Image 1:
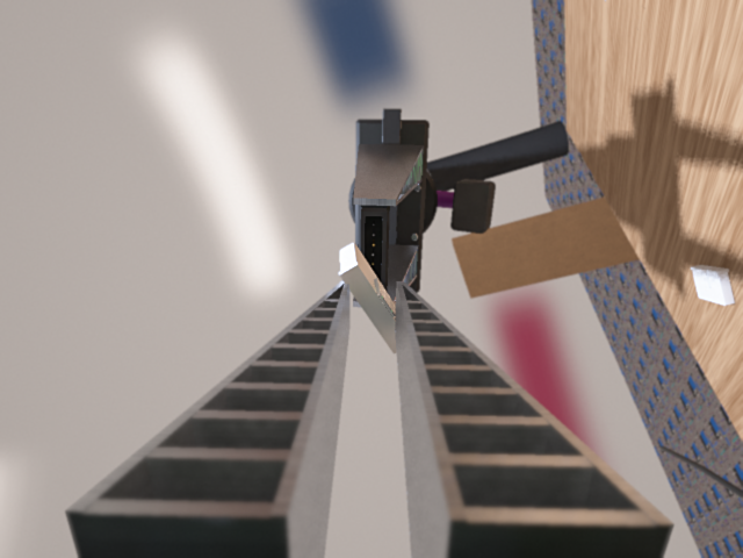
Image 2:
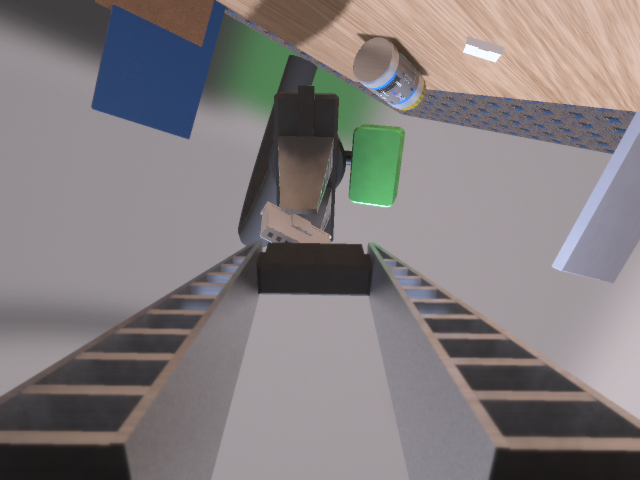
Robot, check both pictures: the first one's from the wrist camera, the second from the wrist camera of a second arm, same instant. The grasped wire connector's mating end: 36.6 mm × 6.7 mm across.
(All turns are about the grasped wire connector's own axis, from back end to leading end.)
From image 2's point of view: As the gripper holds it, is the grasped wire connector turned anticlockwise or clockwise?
Clockwise
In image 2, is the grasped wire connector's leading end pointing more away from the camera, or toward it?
Toward
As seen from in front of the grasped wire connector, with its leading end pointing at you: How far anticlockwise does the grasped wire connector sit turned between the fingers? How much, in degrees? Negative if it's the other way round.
-31
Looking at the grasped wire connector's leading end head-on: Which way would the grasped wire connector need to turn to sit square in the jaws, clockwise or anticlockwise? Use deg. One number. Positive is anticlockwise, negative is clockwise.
31
